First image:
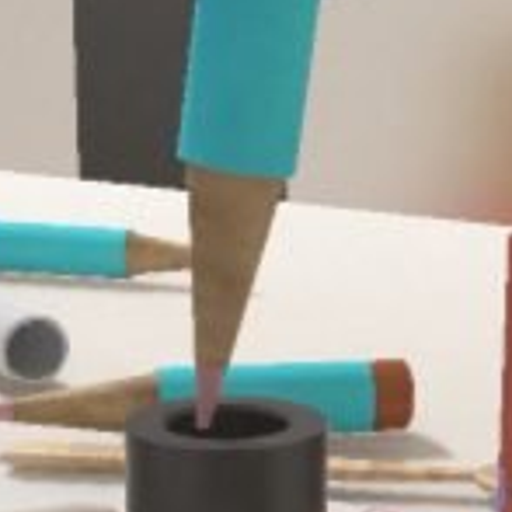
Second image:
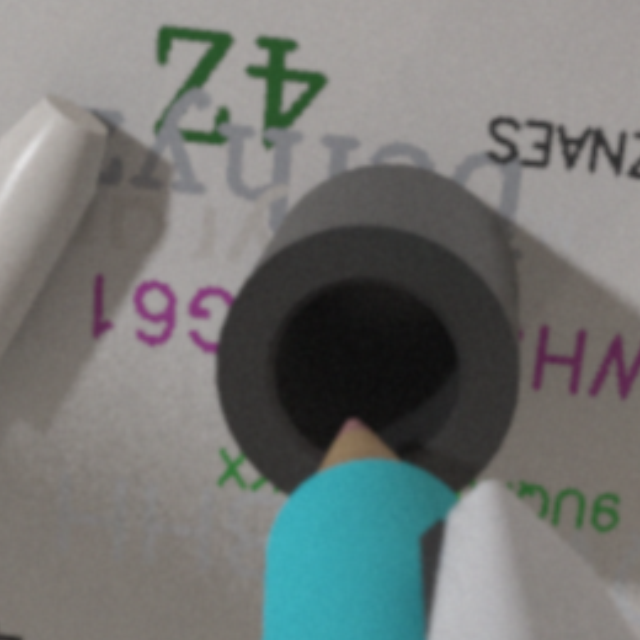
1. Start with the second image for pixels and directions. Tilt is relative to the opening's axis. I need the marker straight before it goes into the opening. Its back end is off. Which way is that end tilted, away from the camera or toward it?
Toward the camera.
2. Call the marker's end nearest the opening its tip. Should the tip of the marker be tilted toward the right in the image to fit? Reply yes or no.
yes
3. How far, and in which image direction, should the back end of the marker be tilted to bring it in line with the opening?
6° to the left
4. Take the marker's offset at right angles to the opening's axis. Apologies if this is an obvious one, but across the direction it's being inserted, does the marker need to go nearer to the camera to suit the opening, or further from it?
nearer
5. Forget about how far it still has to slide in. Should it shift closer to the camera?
Yes
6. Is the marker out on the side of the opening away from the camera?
Yes
